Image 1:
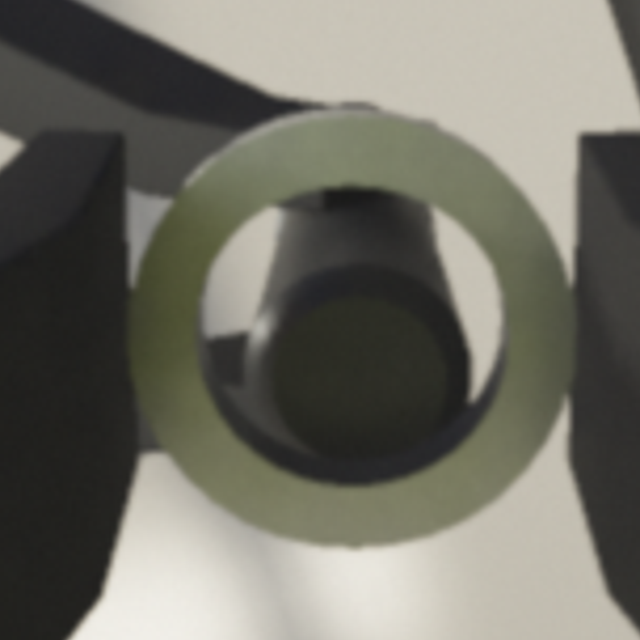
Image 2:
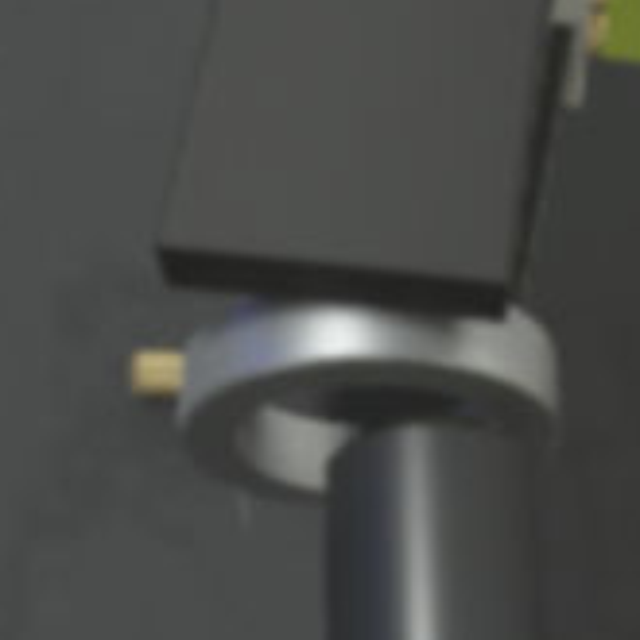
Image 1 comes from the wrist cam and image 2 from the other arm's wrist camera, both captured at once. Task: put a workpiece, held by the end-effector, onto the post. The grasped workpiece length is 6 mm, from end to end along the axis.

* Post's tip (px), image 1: [359, 382]
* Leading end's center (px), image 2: [369, 442]
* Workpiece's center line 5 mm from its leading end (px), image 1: [352, 336]
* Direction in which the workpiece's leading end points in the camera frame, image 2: [0.05, 0.93, -0.37]
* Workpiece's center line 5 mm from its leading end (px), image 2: [368, 383]
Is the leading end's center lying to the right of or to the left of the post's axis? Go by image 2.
Left
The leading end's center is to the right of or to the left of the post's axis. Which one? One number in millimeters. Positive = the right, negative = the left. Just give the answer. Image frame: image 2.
-4
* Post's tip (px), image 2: [428, 445]
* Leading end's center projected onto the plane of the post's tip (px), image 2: [369, 444]
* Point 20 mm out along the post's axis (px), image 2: [421, 222]
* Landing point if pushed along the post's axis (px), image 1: [352, 319]
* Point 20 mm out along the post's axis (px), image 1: [361, 471]
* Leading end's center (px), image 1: [352, 319]
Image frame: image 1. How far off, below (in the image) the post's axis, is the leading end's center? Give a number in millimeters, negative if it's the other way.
-4
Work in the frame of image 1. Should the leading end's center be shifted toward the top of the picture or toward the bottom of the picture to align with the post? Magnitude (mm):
Down, 4 mm
